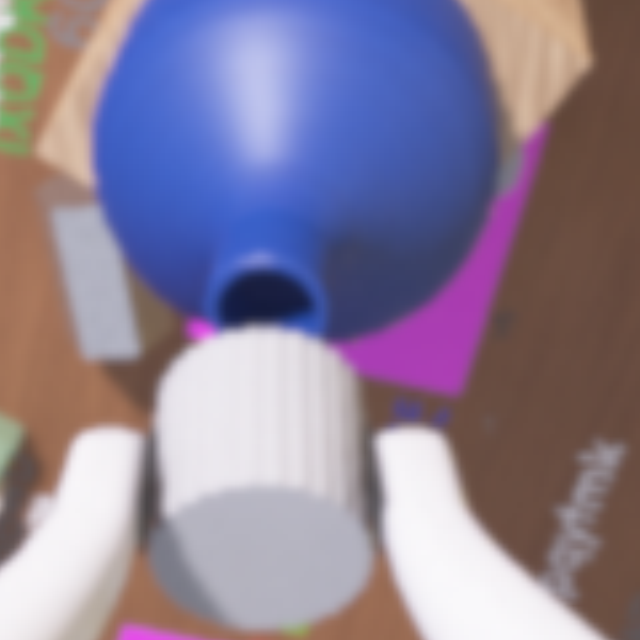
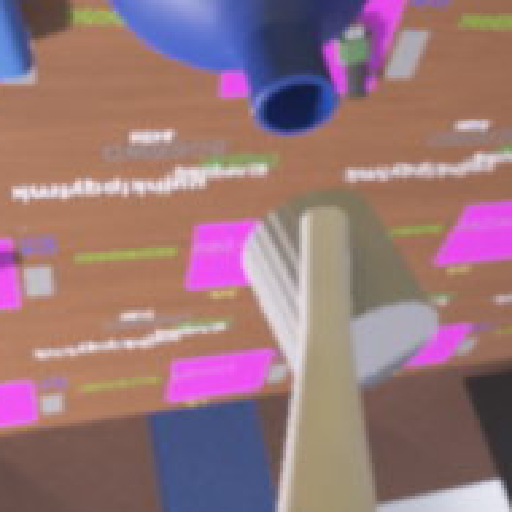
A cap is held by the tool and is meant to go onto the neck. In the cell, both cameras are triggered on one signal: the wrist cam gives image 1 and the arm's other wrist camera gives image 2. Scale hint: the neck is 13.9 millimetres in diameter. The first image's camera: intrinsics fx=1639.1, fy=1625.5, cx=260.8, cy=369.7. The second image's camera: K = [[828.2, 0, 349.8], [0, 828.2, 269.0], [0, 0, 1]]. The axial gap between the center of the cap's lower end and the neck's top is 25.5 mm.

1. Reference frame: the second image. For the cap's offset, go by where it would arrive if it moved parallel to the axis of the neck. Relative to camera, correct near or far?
Far

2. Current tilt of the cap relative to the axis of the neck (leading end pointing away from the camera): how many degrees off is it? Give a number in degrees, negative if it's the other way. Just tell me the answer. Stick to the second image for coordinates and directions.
4

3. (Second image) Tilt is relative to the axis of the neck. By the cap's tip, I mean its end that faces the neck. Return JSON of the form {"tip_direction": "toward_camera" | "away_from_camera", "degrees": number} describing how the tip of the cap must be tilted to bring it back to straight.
{"tip_direction": "toward_camera", "degrees": 4}

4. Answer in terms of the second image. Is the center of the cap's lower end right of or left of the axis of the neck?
left

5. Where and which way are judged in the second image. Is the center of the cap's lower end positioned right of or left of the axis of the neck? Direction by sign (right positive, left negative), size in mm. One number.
-4.0

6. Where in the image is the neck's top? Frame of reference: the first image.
x=266, y=312

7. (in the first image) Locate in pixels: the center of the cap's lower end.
x=261, y=405

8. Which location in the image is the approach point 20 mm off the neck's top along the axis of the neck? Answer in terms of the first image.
x=248, y=410

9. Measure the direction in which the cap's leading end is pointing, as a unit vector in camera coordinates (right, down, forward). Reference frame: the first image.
[0.00, -0.67, 0.74]

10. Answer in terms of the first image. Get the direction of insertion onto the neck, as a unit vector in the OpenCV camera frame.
[0.09, -0.54, 0.84]

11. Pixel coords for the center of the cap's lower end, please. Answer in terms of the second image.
x=308, y=238

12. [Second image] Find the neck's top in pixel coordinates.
x=297, y=107

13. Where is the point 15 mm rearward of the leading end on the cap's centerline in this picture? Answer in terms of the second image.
x=353, y=320

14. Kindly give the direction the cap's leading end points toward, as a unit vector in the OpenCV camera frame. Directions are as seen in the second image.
[-0.42, -0.74, 0.52]

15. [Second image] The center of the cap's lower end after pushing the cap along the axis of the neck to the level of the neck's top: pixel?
x=270, y=104

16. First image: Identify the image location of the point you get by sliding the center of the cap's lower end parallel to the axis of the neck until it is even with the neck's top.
x=282, y=279
